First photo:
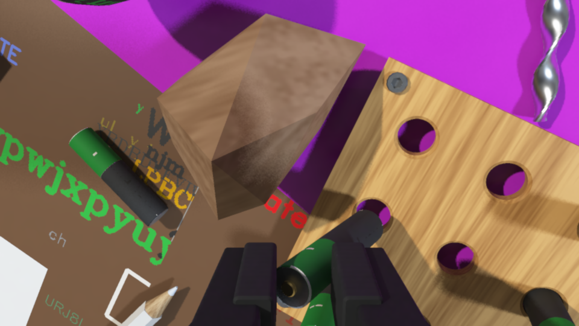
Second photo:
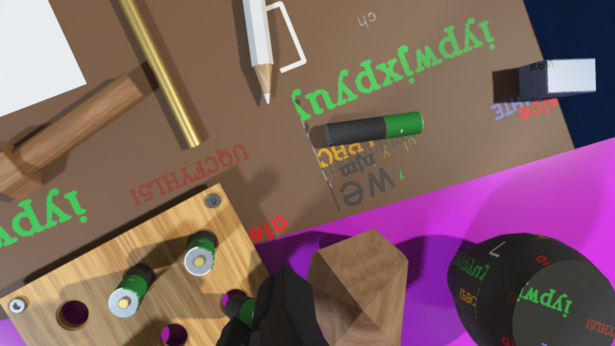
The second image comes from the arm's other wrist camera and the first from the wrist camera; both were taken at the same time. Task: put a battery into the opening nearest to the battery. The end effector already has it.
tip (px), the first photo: [367, 225]
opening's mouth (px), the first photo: [372, 216]
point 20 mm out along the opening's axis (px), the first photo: [365, 242]
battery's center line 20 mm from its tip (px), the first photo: [338, 249]
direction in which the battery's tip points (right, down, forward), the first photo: [0.53, -0.20, 0.82]
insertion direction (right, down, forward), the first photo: [0.26, -0.25, 0.93]
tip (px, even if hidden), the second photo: [237, 307]
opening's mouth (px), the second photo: [235, 302]
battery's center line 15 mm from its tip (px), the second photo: [246, 310]
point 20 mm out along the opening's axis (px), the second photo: [237, 318]
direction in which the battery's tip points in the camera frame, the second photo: [-0.36, 0.18, 0.92]
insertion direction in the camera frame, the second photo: [-0.18, -0.05, 0.98]
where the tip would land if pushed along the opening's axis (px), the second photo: [236, 301]
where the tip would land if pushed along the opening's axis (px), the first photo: [370, 216]

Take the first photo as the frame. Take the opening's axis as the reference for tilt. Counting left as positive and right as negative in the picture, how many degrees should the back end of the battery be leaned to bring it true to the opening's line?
-17°

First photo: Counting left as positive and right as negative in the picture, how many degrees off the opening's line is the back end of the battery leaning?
17°

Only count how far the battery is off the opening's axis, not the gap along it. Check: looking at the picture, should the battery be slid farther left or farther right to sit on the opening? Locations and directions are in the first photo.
Farther right
